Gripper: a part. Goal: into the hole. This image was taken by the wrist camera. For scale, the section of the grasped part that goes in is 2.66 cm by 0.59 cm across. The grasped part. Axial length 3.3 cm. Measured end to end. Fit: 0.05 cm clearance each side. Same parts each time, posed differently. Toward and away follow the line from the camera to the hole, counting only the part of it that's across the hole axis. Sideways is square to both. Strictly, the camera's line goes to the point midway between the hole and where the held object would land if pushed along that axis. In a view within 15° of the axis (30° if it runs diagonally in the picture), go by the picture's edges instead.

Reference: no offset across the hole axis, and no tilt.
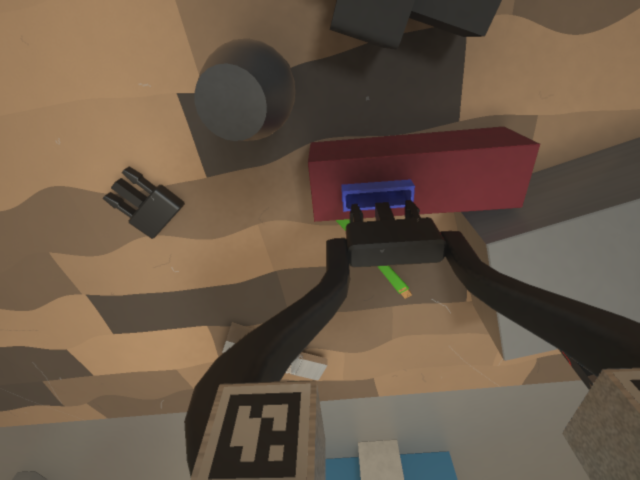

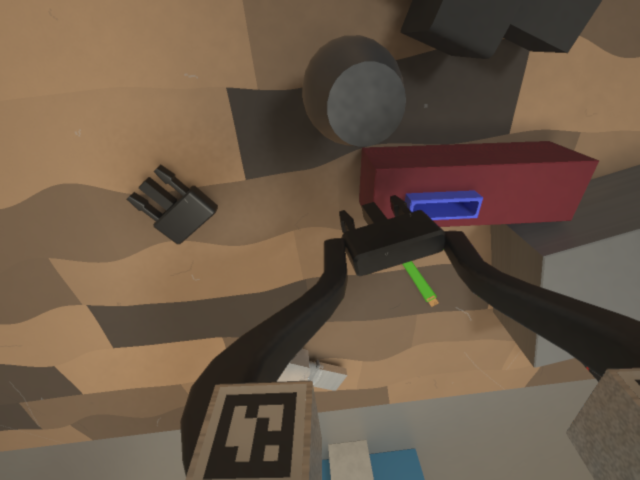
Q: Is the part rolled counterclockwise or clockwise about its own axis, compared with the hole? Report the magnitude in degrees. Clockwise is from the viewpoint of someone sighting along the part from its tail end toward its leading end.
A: Counterclockwise, 12 degrees

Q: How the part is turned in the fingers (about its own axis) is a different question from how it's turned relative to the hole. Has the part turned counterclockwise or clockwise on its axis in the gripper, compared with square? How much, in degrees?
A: Counterclockwise, 8 degrees
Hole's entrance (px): [445, 209]

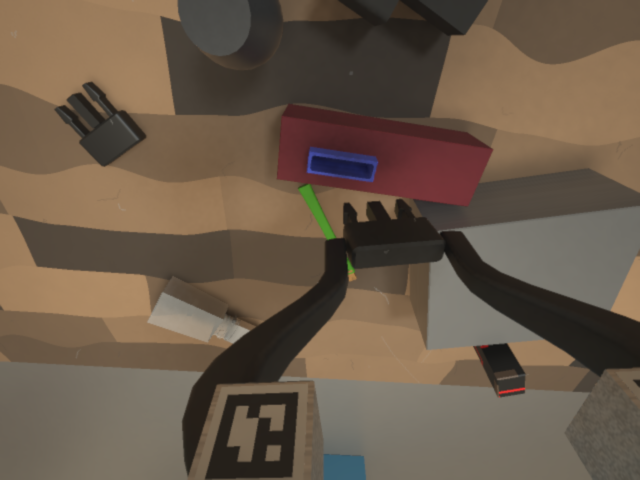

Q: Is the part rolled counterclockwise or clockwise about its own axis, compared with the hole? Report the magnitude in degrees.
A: Counterclockwise, 9 degrees

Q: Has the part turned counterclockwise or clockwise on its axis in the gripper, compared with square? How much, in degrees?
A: Clockwise, 4 degrees

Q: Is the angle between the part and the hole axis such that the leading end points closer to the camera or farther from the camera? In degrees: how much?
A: Closer, 4 degrees
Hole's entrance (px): [341, 167]

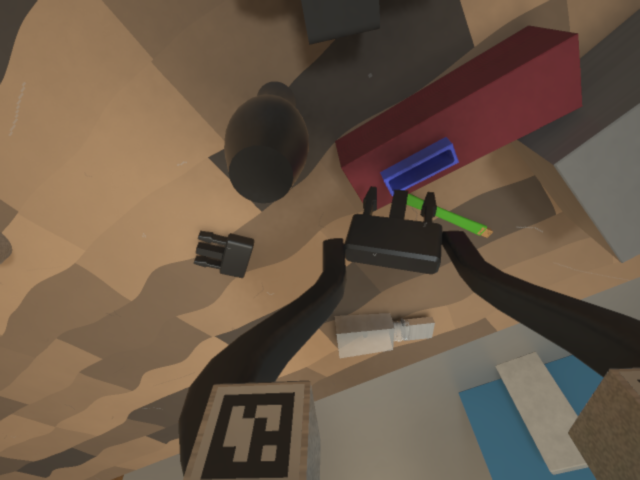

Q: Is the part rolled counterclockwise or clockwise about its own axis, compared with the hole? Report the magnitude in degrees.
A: Clockwise, 26 degrees

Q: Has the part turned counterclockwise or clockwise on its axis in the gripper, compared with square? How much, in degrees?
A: Counterclockwise, 1 degree
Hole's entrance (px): [420, 171]

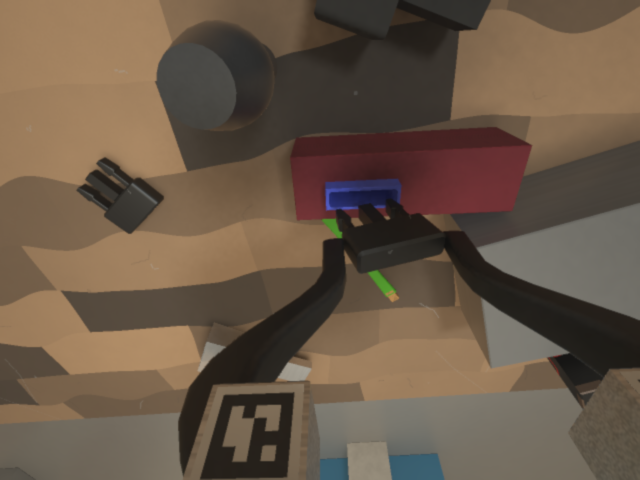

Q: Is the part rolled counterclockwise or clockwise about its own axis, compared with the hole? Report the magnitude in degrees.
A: Counterclockwise, 2 degrees

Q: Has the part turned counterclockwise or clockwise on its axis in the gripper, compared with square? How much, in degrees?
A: 0 degrees
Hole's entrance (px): [363, 198]

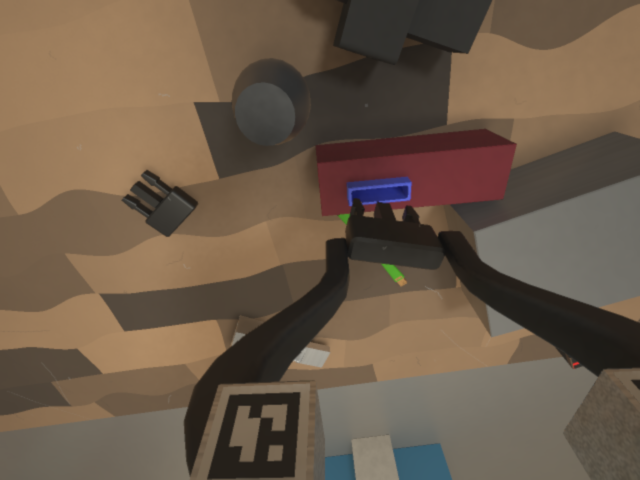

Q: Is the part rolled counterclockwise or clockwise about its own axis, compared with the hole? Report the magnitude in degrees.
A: Clockwise, 13 degrees

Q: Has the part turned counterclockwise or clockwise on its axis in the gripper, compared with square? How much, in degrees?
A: Clockwise, 13 degrees
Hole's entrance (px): [379, 194]

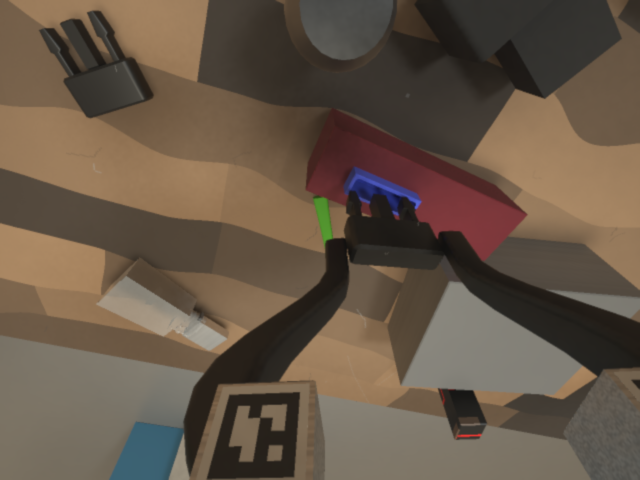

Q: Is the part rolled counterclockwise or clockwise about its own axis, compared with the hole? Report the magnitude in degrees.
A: Counterclockwise, 14 degrees

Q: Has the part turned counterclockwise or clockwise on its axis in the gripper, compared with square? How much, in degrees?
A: Clockwise, 15 degrees

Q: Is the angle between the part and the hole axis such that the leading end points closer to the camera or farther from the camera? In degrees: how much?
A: Closer, 9 degrees
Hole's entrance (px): [383, 198]

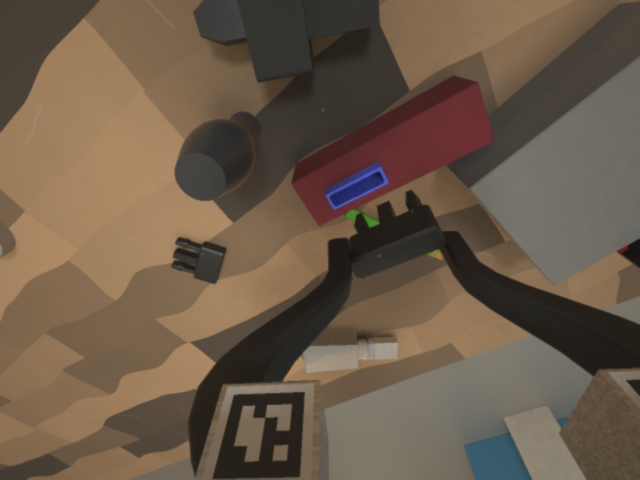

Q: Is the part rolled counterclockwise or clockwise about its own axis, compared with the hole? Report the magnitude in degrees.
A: Counterclockwise, 1 degree

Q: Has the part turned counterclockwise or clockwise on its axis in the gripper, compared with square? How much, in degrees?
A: Counterclockwise, 25 degrees
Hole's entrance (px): [356, 189]
